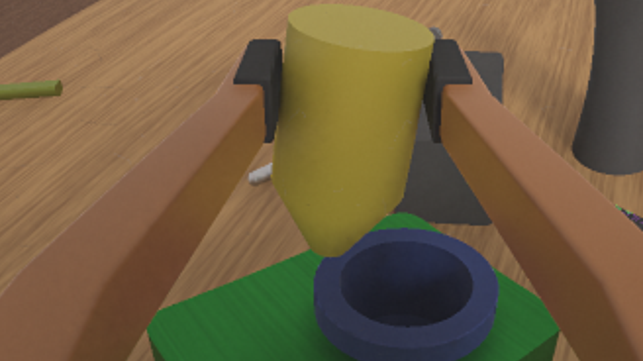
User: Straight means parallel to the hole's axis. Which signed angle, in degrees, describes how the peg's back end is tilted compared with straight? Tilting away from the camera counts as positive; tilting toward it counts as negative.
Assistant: +2°
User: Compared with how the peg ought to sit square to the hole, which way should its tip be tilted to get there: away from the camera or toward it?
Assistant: Away from the camera
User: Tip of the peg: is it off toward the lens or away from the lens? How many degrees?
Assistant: Toward the lens, 2°
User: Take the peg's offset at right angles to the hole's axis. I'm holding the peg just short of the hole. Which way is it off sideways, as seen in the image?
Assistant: Left.
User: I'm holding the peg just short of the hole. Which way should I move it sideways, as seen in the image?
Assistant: Right.
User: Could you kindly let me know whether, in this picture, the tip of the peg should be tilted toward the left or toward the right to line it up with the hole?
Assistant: The tip should be tilted toward the right.
